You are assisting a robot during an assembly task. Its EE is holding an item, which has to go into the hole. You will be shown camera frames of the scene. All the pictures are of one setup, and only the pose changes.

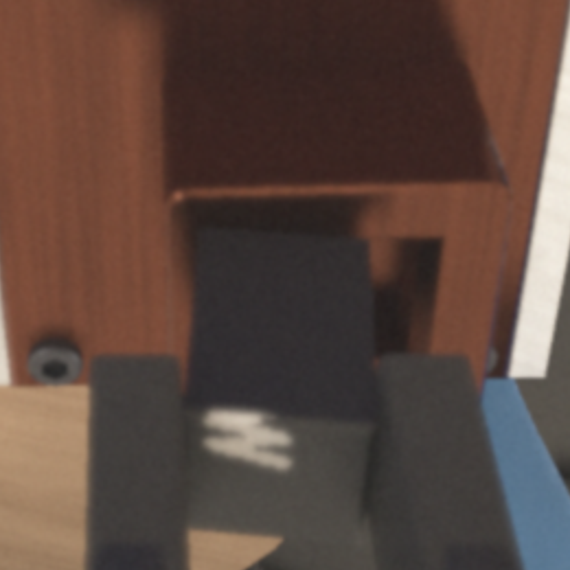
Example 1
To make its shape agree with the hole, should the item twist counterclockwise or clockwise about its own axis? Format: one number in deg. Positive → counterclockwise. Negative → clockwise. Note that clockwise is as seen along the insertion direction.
+1
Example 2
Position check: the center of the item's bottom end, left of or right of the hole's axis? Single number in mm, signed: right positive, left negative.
-4.2
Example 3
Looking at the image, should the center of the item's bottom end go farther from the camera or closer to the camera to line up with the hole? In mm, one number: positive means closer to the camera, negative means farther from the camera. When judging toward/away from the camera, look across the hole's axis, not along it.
-4.8
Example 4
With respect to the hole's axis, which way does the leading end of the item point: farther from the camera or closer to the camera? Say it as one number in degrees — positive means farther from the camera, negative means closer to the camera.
0

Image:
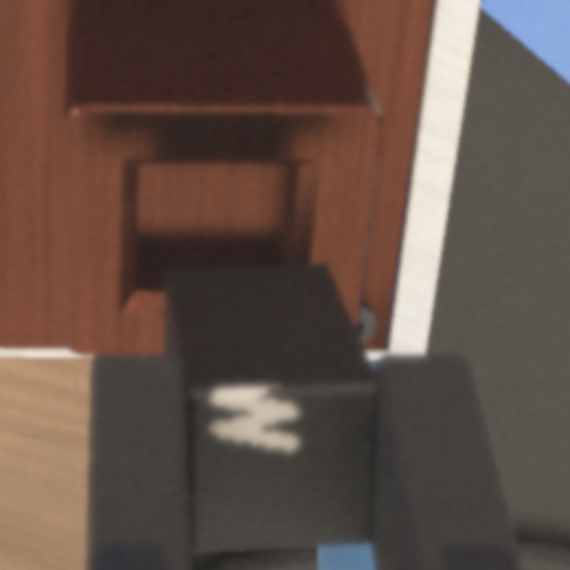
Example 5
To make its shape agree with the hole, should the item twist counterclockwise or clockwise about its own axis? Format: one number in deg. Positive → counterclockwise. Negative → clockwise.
-2
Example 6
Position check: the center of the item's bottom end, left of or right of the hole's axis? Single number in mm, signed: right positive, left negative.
+1.2
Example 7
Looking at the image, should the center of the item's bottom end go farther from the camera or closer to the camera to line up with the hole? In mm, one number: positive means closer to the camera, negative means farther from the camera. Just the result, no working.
+2.0
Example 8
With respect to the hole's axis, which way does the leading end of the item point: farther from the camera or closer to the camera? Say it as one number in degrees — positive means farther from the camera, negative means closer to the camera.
+10

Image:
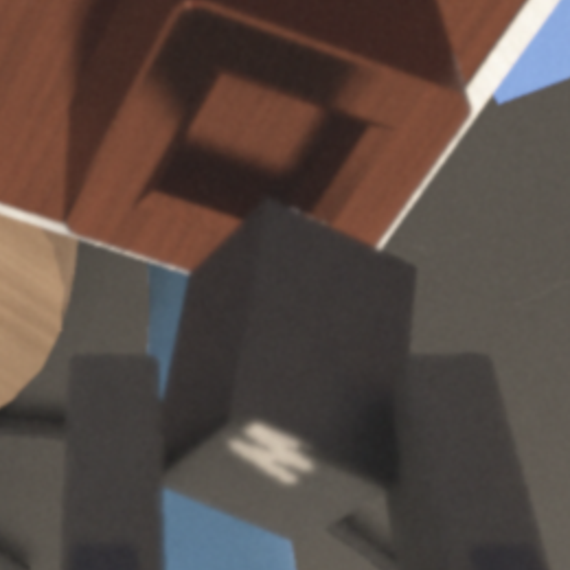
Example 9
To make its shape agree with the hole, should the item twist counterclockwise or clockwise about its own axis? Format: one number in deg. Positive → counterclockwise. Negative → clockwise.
+3
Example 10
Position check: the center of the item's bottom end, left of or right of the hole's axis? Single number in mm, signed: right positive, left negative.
+2.3
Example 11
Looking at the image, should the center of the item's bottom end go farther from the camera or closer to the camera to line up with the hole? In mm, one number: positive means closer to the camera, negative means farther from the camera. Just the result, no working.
+0.9
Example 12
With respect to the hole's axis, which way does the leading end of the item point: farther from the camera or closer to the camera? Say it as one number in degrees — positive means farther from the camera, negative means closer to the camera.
-11

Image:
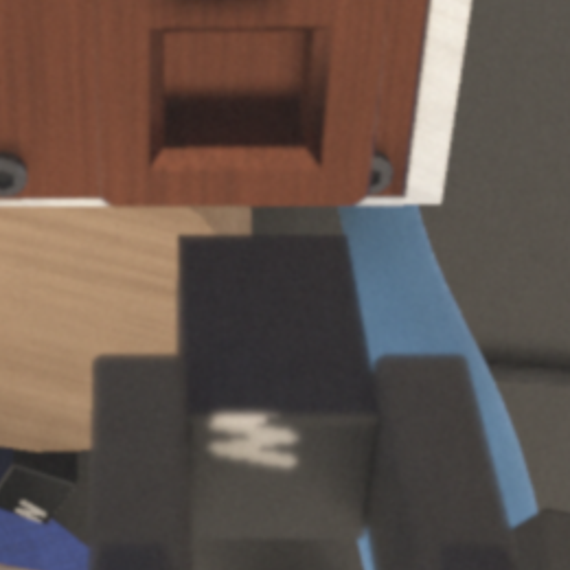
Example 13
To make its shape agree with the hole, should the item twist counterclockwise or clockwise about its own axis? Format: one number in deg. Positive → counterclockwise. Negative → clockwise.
0
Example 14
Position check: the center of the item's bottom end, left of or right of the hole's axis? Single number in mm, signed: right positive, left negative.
0.0
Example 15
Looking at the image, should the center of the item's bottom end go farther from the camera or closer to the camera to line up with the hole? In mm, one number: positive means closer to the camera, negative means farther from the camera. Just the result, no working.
0.0
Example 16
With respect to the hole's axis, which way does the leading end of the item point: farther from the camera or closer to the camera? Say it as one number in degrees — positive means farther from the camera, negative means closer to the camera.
0
